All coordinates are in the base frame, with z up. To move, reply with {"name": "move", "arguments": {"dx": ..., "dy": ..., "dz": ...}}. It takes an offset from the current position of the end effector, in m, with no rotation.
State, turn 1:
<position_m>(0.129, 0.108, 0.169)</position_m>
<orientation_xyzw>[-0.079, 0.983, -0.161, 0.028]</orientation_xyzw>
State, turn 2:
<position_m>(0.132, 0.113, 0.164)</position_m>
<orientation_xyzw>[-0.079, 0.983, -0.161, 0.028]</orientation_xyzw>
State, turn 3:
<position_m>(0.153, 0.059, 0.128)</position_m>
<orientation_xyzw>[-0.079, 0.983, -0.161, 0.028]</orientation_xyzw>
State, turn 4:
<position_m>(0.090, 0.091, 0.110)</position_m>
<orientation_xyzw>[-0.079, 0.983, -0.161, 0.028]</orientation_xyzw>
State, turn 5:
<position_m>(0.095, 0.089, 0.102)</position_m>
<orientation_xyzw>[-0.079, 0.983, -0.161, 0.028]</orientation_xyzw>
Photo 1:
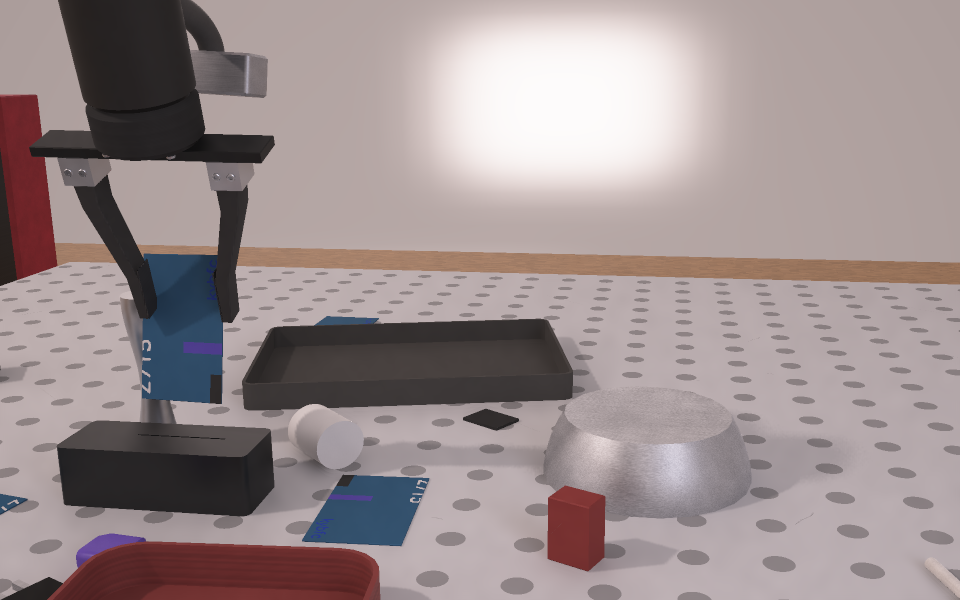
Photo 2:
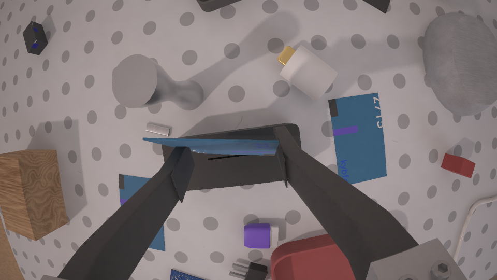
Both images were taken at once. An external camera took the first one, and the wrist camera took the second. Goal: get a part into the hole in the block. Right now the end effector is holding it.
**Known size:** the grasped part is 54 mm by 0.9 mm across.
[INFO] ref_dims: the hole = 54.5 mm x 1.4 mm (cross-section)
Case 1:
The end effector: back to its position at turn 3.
{"name": "move", "arguments": {"dx": 0.058, "dy": -0.030, "dz": 0.026}}
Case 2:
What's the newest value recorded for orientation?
[-0.079, 0.983, -0.161, 0.028]
